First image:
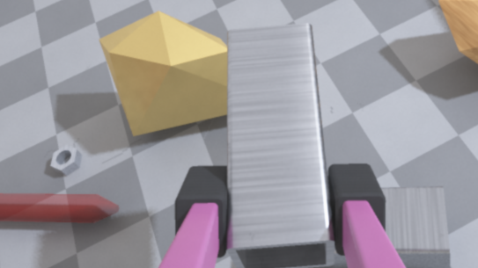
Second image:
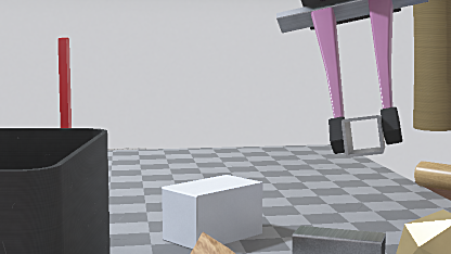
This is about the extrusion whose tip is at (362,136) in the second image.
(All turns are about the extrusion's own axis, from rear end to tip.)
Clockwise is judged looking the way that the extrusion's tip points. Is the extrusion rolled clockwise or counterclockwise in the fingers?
Counterclockwise
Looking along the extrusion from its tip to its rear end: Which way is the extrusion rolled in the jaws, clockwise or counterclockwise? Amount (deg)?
Clockwise, 4°
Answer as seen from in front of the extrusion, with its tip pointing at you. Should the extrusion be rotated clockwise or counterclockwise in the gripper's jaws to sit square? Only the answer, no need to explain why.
Counterclockwise
